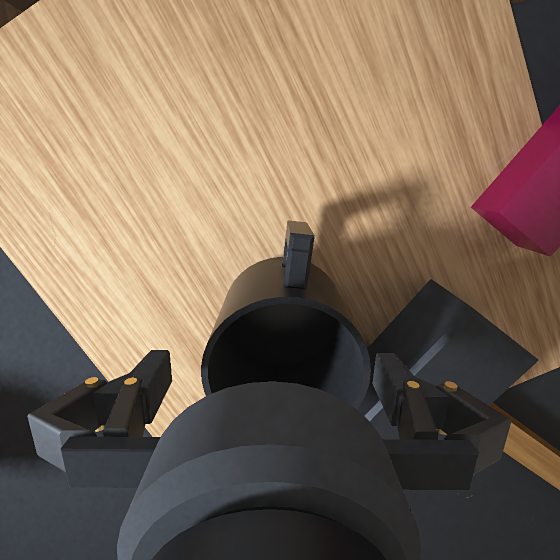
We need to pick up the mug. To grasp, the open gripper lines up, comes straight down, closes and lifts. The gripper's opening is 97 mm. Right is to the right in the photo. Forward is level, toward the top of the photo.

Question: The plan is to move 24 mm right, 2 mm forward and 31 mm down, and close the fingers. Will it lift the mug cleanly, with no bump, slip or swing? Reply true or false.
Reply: false
